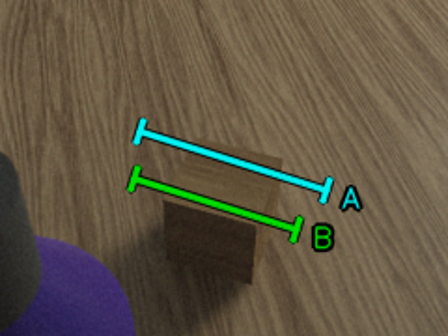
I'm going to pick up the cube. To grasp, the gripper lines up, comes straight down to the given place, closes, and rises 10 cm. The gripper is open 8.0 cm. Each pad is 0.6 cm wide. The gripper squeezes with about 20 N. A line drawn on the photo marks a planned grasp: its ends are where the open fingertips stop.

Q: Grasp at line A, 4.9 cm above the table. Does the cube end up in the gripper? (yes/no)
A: no
